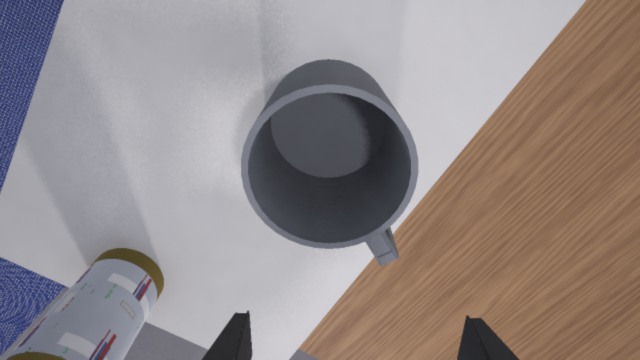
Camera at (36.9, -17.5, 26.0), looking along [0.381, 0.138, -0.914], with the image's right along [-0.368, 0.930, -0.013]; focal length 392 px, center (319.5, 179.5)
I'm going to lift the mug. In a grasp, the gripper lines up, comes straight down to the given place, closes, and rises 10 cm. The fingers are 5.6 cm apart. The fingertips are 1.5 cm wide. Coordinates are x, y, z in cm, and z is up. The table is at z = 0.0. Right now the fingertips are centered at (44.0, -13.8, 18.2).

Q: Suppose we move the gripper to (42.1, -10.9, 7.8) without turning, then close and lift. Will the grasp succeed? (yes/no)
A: yes

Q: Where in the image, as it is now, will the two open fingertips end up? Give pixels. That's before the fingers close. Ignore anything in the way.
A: (353, 164) and (465, 166)

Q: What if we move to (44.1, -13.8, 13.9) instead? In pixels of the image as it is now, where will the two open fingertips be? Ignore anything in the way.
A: (270, 245) and (423, 248)

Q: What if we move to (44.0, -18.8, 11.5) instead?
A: (160, 171) and (298, 173)

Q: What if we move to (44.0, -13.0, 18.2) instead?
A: (278, 340) and (486, 345)

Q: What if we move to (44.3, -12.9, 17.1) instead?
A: (282, 320) and (470, 324)

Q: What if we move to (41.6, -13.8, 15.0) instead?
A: (292, 201) and (468, 205)

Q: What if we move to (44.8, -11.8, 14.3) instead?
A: (312, 283) and (463, 286)

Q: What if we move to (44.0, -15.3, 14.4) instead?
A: (226, 238) and (387, 241)
